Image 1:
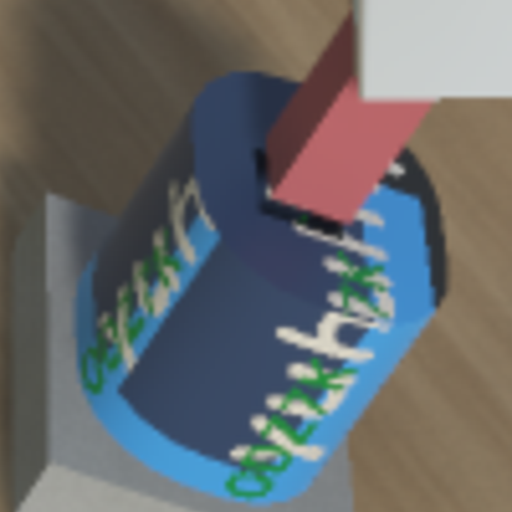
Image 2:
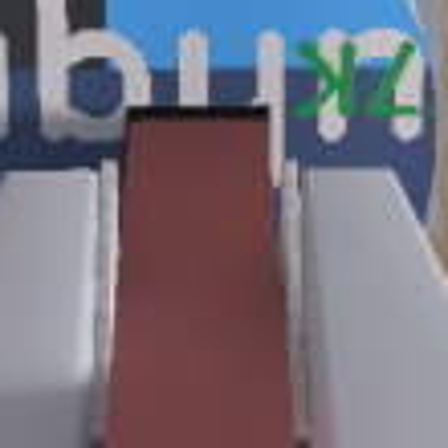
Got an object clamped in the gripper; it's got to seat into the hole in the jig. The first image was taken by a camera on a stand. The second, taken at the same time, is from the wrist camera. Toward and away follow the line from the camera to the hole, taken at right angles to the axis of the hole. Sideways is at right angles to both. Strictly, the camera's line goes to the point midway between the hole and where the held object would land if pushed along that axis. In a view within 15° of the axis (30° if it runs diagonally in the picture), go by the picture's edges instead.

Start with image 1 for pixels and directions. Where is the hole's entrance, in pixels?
(298, 193)
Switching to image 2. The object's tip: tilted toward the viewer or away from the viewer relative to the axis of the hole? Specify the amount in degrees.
0°
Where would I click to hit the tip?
(198, 184)
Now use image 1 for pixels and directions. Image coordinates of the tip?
(306, 181)
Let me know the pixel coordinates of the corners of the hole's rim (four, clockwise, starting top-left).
(253, 147), (336, 176), (343, 241), (258, 211)
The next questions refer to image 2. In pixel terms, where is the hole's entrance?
(197, 174)
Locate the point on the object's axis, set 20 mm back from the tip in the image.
(199, 311)
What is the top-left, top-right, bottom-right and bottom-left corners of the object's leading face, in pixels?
(130, 120), (267, 119), (266, 248), (131, 248)
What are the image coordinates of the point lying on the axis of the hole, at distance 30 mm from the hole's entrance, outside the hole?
(198, 374)
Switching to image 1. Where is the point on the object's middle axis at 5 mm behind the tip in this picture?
(330, 146)
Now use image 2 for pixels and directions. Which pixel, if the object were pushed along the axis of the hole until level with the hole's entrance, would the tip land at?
(198, 175)
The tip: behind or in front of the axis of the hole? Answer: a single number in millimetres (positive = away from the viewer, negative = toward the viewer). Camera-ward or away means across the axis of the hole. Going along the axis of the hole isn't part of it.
0.0
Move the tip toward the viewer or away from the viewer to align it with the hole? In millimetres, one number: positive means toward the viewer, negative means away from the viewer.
0.0
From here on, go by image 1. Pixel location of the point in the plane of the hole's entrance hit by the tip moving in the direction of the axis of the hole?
(298, 194)
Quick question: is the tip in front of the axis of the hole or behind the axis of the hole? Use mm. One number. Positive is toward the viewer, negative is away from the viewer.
0.1
